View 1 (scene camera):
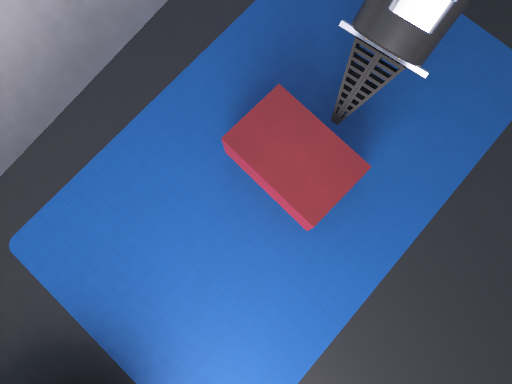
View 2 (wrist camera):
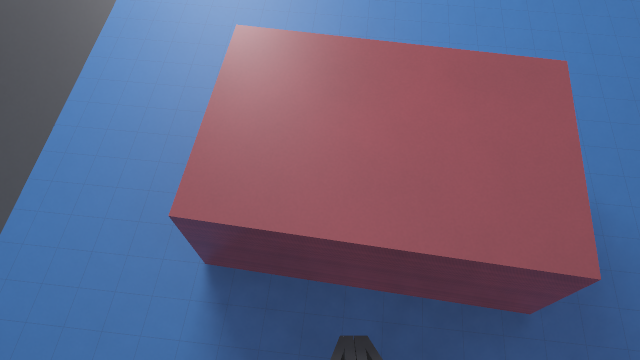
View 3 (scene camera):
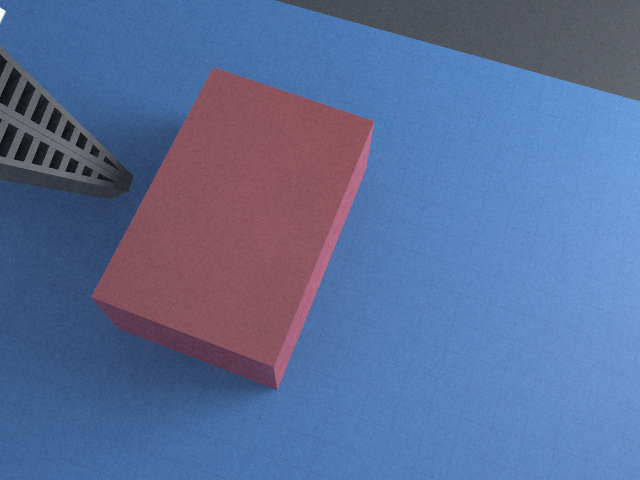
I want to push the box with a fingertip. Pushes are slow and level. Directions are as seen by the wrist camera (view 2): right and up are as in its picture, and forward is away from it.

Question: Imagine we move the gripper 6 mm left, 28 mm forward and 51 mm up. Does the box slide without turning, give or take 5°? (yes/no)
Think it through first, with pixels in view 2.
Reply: The push goes from [353, 358] to [331, 195].
In view 2, it goes mostly up.
The center of mass is at [379, 166]. Projected to the push's height, it's at [376, 180].
The push's line passes left of the center of mass.
Pushing up, left of the center of mass, turns it clockwise.
Answer: no

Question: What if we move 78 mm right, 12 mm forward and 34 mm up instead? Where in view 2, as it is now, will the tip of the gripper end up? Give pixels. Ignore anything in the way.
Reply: [574, 245]
